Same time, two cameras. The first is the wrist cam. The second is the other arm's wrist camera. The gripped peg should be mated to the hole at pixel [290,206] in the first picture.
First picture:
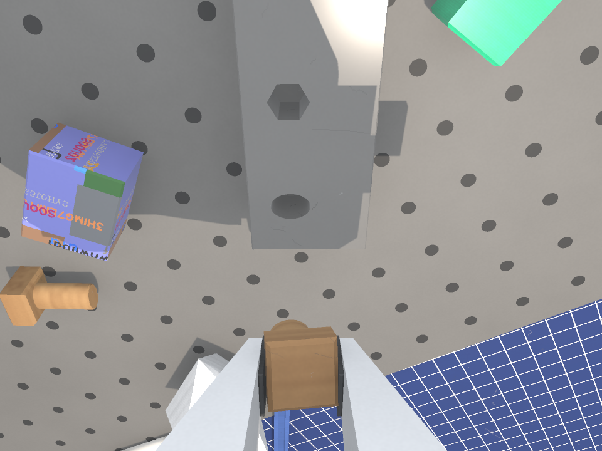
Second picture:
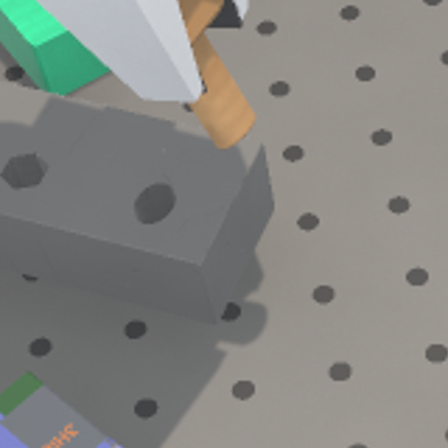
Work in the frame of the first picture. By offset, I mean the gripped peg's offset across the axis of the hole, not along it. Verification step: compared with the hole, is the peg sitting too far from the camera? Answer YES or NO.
YES
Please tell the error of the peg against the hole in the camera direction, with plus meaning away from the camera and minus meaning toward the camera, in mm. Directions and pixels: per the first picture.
+24.1 mm
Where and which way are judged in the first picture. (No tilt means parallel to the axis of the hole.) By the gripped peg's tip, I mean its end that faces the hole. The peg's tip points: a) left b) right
a
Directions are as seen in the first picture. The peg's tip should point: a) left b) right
b
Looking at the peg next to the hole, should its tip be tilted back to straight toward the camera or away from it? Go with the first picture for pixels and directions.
Its tip should be tilted back toward the camera.
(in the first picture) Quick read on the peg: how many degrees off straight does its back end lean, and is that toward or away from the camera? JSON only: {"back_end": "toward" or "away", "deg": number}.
{"back_end": "toward", "deg": 31}
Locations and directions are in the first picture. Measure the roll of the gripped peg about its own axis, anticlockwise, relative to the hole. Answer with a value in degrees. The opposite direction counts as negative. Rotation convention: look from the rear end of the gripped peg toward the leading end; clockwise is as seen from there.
0
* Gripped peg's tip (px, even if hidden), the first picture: (289, 333)
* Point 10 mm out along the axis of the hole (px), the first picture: (289, 226)
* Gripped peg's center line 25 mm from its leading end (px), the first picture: (300, 367)
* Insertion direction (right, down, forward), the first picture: [0.00, -0.57, 0.82]
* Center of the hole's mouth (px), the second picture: (154, 203)
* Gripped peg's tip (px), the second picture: (237, 132)
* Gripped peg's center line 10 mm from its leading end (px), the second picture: (208, 88)
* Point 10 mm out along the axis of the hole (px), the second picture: (144, 169)
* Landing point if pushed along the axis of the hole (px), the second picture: (256, 229)
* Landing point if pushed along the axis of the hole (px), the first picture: (291, 269)
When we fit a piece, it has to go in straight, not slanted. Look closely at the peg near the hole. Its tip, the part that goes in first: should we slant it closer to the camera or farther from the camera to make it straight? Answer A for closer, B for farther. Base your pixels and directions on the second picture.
B
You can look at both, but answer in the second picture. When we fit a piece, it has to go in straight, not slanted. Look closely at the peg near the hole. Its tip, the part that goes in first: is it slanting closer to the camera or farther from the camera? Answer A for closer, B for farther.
A
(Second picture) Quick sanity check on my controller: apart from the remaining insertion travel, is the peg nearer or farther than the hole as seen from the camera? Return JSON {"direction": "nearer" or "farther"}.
{"direction": "nearer"}
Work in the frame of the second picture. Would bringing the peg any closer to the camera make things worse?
Yes
